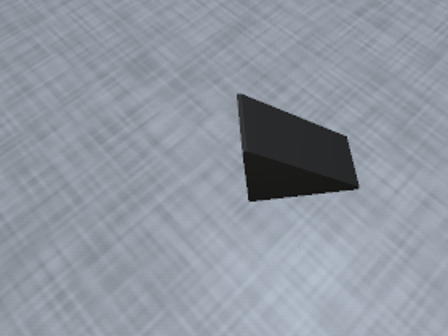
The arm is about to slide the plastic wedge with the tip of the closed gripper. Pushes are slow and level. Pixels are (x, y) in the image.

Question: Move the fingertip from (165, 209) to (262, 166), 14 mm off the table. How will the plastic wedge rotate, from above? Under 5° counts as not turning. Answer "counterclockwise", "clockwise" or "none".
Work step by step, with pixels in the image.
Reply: In the image, it goes mostly right.
The center of mass is at (284, 154).
The push's line passes through the center of mass.
Pushing right, through the center of mass, slides it with almost no turn.
Answer: none
